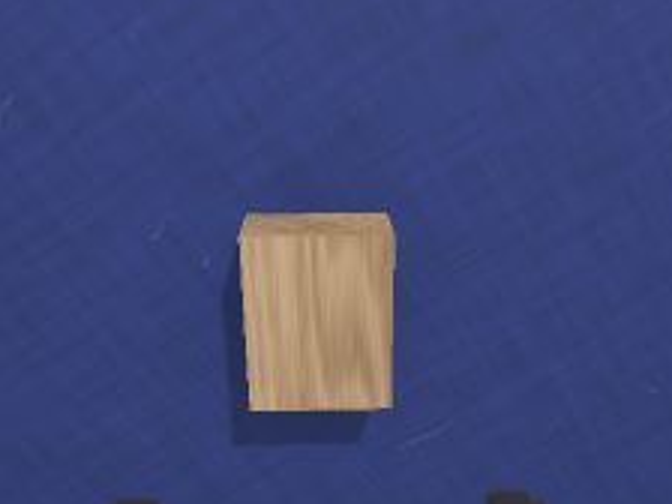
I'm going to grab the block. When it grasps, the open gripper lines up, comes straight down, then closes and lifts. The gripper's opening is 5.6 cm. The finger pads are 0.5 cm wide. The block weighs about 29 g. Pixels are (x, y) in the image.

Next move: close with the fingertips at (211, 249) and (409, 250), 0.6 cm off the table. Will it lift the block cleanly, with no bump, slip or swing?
Yes.
